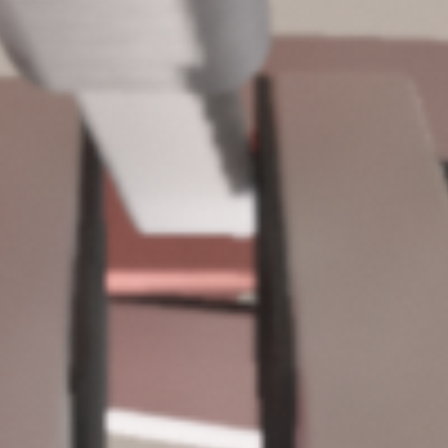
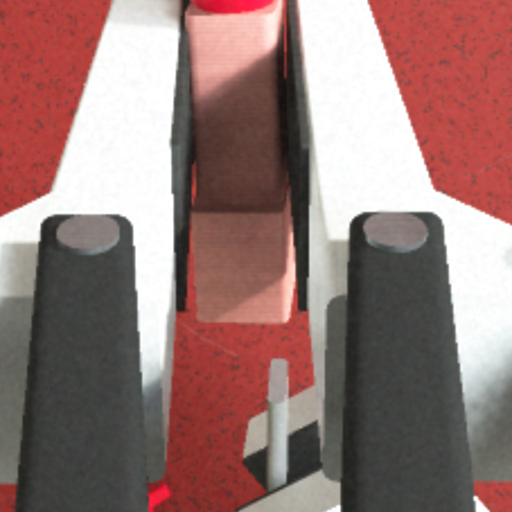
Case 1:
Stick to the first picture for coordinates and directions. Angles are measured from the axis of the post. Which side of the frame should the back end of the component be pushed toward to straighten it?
Right
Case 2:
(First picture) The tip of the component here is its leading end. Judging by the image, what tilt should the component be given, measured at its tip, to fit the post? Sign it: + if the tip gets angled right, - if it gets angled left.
-8°
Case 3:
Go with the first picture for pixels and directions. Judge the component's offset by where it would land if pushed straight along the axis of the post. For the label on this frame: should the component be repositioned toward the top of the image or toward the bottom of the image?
Bottom
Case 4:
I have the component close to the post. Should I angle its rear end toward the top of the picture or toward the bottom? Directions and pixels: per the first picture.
Bottom
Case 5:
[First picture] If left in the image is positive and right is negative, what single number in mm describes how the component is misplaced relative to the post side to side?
+0.7 mm
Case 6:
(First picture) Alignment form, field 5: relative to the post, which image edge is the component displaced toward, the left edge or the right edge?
Left edge
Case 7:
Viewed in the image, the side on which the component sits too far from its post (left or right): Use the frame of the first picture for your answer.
Left
